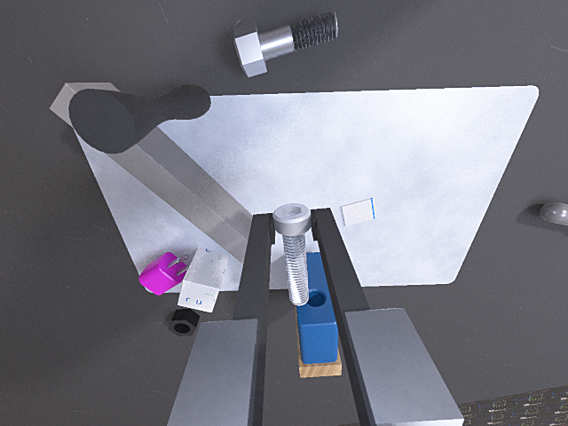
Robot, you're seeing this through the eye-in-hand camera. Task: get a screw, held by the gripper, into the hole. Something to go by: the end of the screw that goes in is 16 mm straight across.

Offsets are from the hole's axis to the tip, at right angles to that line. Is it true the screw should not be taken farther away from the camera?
No
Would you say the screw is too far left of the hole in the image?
Yes
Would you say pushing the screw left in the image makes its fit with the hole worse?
Yes
